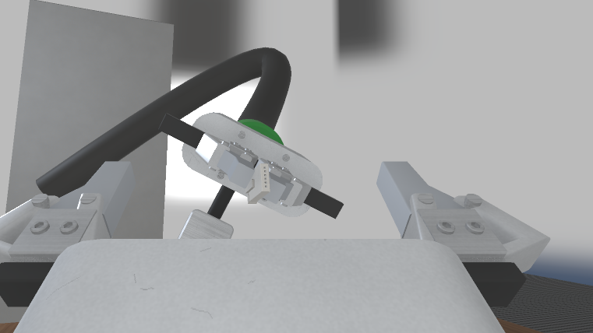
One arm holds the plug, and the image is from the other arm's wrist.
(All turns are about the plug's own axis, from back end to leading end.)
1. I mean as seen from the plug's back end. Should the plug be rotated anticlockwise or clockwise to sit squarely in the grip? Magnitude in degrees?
25.5° anticlockwise
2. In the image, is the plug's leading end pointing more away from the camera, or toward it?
toward
